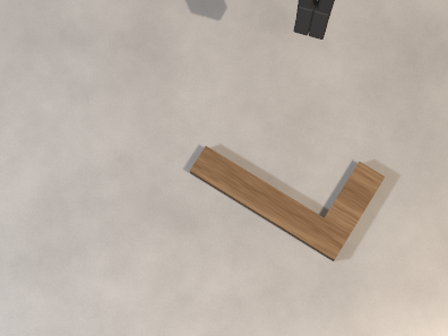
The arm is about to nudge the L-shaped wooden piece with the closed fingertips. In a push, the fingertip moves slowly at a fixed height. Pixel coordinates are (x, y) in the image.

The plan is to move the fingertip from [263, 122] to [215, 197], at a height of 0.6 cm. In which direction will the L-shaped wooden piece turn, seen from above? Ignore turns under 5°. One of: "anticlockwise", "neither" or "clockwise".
anticlockwise
